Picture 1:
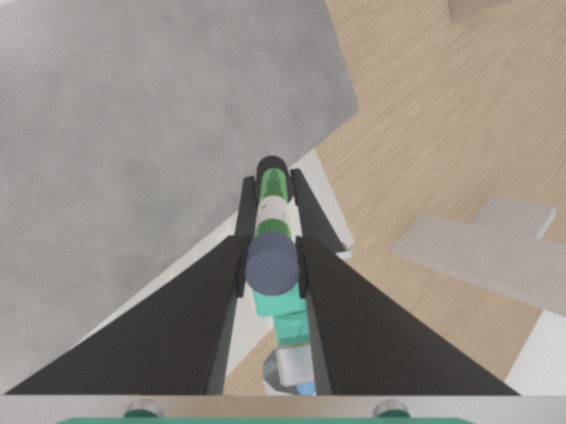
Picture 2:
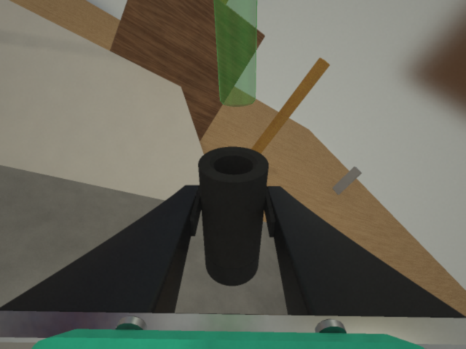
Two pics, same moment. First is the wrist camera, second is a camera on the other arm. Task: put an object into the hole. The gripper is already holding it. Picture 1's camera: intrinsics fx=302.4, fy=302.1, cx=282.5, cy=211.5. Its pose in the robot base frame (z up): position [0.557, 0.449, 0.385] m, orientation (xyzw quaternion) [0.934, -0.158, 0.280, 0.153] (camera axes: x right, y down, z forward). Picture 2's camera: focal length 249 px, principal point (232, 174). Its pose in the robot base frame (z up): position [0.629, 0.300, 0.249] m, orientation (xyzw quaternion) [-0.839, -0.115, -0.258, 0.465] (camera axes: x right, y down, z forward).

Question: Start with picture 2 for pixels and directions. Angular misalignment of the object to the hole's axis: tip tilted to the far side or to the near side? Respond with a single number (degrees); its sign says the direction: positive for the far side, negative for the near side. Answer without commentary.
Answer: 1
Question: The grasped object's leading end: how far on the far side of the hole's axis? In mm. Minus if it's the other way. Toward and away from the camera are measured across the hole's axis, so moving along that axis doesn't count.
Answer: 14.6
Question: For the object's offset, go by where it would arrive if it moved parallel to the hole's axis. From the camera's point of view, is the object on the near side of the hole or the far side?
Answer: The far side.
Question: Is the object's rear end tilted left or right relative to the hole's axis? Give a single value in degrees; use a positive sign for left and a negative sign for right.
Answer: 3
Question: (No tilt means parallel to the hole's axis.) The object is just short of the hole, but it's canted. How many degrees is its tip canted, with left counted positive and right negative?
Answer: -3°
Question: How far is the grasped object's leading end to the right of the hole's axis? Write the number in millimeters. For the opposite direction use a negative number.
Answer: 1.2
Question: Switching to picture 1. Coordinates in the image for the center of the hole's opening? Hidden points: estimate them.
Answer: (274, 191)
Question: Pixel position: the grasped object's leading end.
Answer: (274, 178)
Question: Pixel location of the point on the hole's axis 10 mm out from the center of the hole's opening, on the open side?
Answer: (275, 196)
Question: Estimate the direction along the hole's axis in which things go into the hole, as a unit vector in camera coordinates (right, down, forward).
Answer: [-0.06, -0.37, 0.93]
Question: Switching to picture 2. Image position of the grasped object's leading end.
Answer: (237, 101)
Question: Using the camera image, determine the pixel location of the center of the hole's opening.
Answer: (233, 161)
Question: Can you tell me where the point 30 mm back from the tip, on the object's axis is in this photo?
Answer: (235, 11)
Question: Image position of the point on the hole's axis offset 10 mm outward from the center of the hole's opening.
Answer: (233, 138)
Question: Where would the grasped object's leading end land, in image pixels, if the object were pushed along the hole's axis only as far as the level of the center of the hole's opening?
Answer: (236, 145)
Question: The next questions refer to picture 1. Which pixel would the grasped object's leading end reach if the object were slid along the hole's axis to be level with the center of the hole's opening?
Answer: (273, 171)
